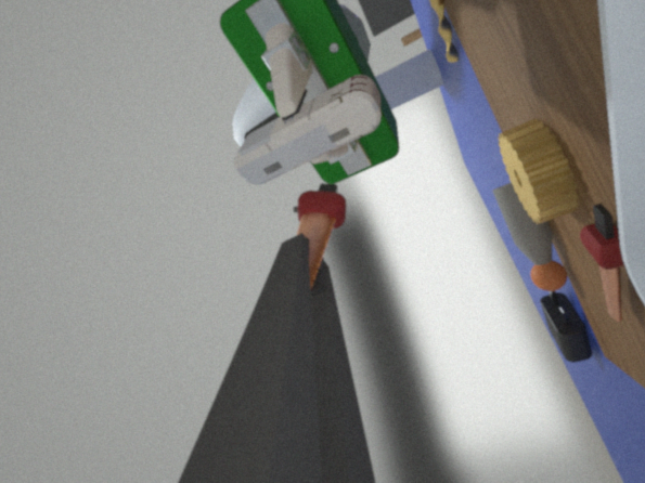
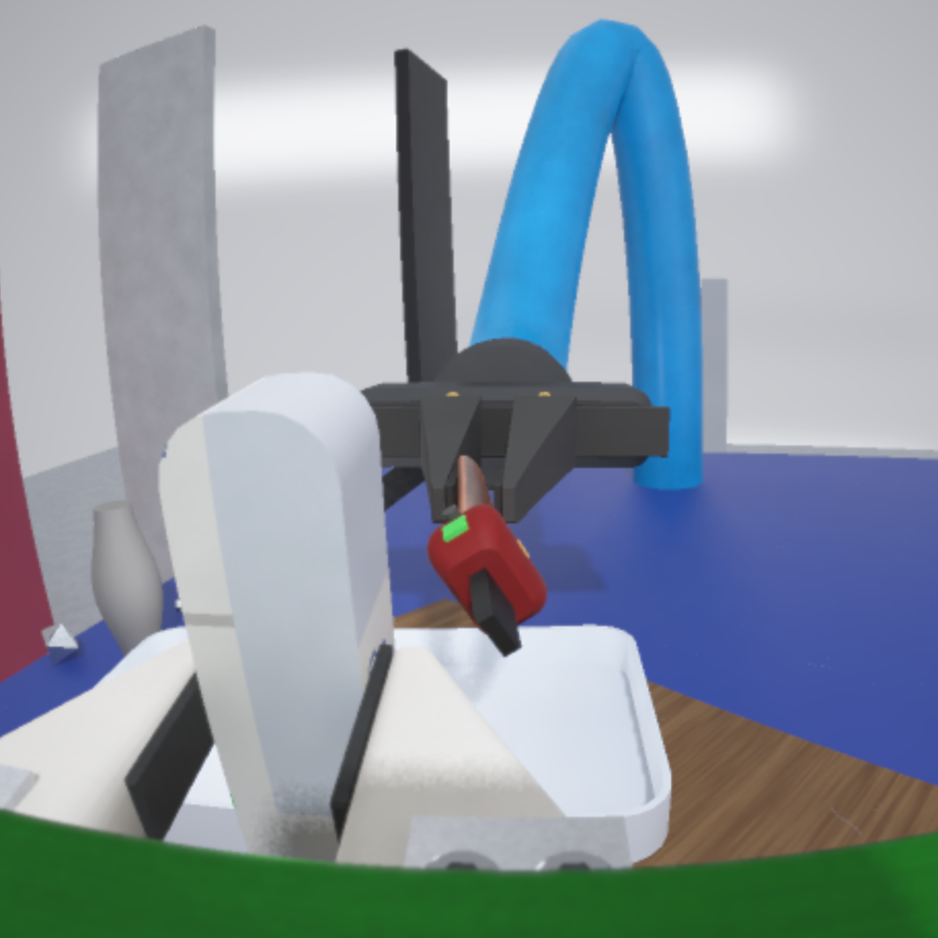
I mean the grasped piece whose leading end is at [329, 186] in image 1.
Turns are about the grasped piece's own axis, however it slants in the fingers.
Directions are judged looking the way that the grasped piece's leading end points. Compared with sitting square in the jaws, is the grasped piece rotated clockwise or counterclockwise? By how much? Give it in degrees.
clockwise, 31 degrees
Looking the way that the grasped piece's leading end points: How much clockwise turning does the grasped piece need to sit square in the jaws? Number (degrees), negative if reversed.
-31
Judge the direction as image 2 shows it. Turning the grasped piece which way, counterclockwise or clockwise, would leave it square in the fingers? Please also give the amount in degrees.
clockwise, 31 degrees
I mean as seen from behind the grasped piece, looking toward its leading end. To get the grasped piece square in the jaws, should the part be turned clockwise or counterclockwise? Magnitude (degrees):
counterclockwise, 31 degrees
